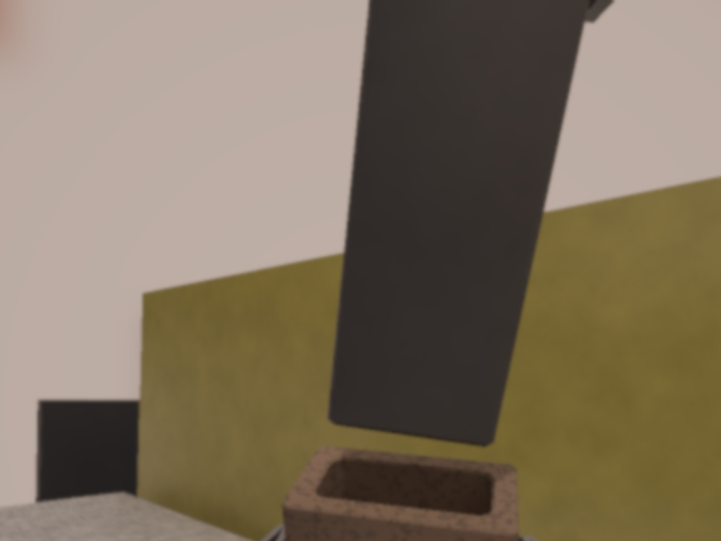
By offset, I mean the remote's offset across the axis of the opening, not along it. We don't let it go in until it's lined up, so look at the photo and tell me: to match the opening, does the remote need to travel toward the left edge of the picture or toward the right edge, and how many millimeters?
Toward the left edge, 0.8 mm
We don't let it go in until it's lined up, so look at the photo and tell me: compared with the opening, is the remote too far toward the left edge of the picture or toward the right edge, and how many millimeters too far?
Toward the right edge, 0.8 mm
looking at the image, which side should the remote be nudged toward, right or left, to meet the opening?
left
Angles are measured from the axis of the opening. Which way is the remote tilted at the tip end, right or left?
Left
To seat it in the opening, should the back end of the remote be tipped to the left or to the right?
left
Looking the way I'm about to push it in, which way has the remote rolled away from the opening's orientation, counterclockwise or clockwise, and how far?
Counterclockwise, 7°.
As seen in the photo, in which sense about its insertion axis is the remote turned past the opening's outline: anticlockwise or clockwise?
anticlockwise
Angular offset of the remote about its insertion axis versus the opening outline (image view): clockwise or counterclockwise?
counterclockwise
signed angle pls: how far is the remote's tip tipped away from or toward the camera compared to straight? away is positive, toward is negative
-4°
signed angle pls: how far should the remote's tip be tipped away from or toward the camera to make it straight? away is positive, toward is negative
+4°
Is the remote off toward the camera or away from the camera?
away from the camera
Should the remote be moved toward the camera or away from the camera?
toward the camera
